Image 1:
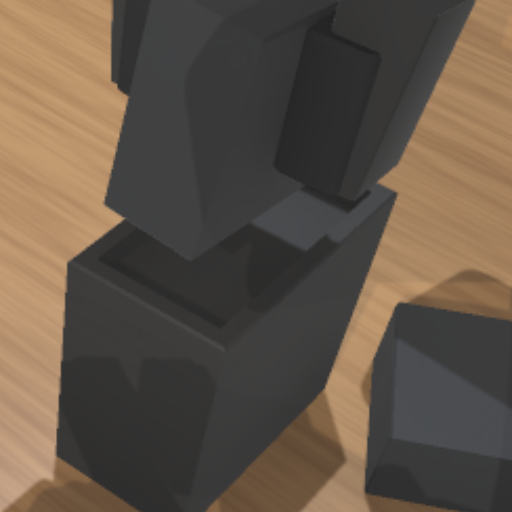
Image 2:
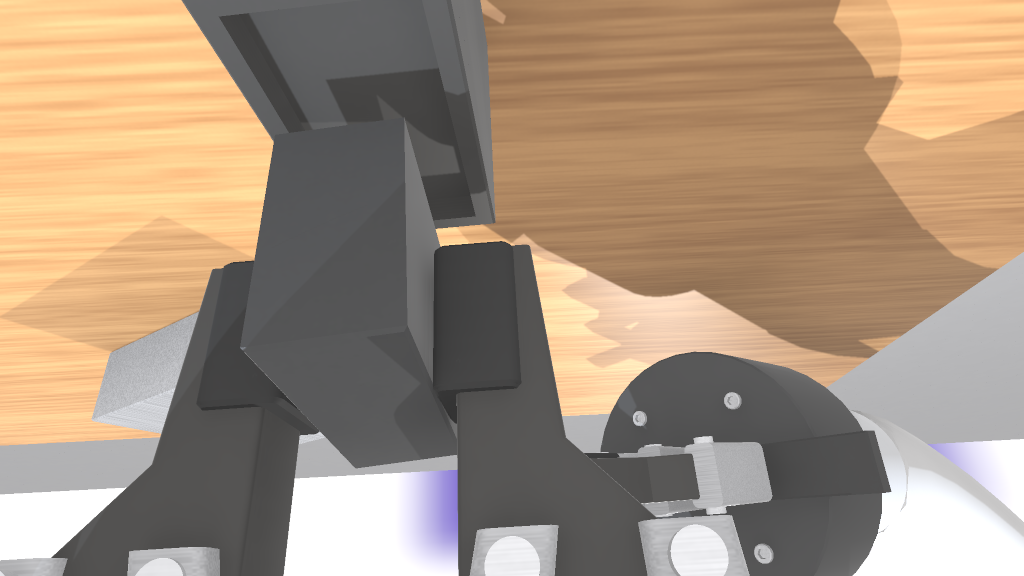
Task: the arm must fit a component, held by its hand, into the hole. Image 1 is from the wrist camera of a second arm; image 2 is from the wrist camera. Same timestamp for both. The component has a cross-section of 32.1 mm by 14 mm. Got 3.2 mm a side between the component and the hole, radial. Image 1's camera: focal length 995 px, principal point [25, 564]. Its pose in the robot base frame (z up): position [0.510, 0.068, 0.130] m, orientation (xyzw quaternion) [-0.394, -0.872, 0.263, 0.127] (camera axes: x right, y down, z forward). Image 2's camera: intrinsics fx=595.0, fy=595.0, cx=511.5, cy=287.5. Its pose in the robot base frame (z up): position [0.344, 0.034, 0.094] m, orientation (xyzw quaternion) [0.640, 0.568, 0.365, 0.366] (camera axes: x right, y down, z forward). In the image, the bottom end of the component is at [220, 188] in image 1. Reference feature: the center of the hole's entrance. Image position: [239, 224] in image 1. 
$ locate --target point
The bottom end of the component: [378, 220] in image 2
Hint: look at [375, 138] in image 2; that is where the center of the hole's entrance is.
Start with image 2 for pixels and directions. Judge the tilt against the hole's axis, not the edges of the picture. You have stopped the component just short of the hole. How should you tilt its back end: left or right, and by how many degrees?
Left, 1.9°
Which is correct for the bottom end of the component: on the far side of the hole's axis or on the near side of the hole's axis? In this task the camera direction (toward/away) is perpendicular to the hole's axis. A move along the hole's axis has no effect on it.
Far side
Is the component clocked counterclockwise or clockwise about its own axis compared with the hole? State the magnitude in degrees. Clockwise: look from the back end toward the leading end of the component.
Clockwise, 1.4 degrees
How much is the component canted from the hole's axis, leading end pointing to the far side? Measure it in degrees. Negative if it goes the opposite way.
7.1
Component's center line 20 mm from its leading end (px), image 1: [271, 35]
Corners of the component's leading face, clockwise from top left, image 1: [103, 206], [245, 125], [326, 172], [190, 263]
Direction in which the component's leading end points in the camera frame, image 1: [-0.14, 0.58, 0.80]
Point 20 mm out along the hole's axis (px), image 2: [365, 275]
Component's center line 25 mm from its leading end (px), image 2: [375, 398]
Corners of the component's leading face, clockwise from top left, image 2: [275, 132], [404, 115], [451, 283], [360, 295]
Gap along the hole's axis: 8.5 mm
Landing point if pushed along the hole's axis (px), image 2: [381, 169]
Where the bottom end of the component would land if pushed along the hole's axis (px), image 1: [209, 242]
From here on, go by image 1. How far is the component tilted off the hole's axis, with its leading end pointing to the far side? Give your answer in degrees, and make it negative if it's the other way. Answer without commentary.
-3.7
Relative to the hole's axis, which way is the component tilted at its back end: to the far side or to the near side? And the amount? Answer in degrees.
Far side, 3.7 degrees
